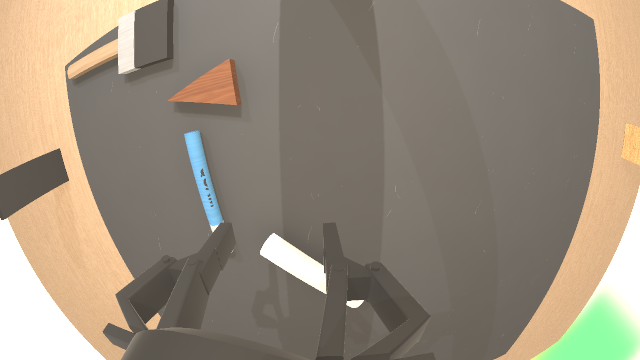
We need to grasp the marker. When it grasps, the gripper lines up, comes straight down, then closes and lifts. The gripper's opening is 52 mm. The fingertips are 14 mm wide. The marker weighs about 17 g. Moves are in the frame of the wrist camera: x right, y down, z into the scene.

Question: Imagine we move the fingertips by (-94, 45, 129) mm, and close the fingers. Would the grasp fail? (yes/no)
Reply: no
